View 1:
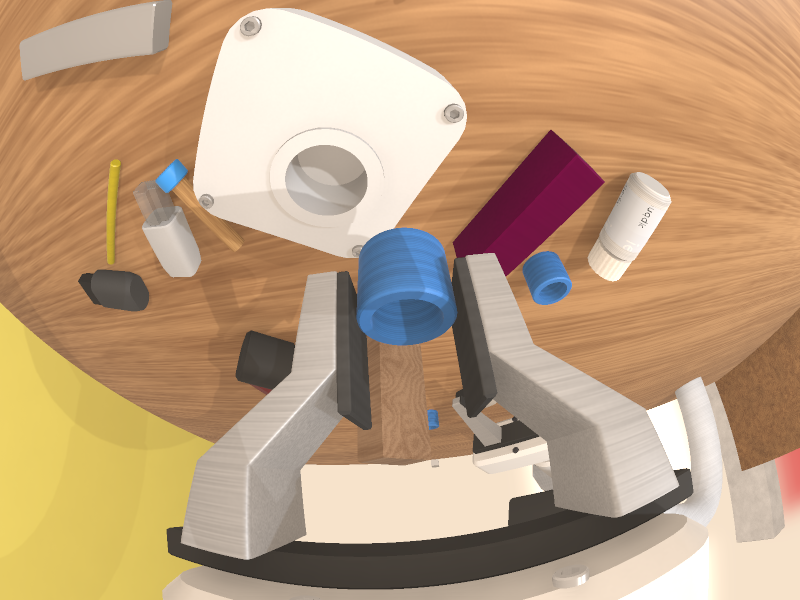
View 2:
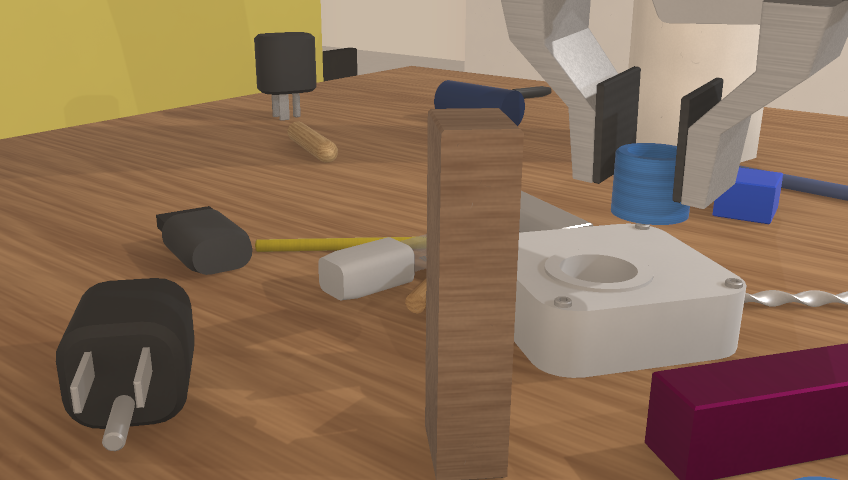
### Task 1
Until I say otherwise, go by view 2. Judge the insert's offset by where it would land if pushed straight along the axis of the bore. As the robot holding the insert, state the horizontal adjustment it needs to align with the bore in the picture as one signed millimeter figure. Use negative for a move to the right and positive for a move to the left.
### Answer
+12 mm

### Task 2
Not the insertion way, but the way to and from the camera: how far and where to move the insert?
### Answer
17 mm farther from the camera
